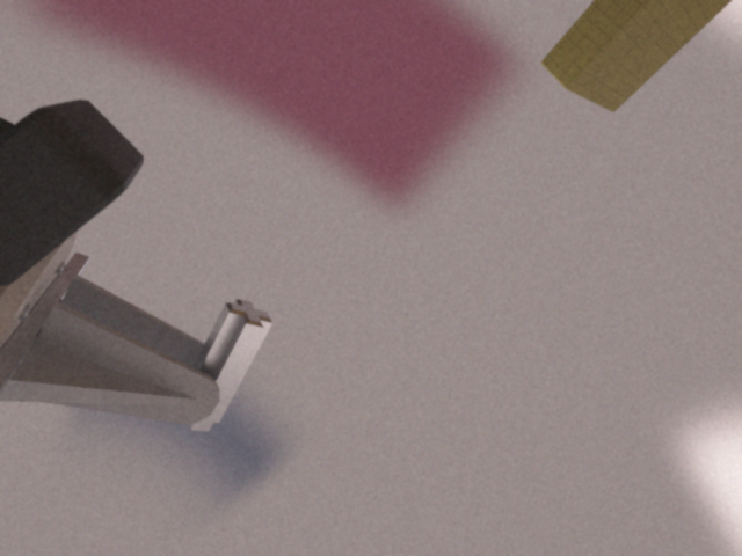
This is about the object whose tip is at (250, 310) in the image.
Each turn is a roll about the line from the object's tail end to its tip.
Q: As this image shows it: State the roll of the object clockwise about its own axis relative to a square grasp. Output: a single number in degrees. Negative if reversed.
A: -11.0

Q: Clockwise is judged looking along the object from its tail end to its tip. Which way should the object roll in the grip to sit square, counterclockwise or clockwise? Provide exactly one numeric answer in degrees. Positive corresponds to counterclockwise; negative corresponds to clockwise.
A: 11.0

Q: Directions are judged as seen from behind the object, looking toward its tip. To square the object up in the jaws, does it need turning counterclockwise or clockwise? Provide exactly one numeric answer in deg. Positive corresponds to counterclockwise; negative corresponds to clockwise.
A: 11.0
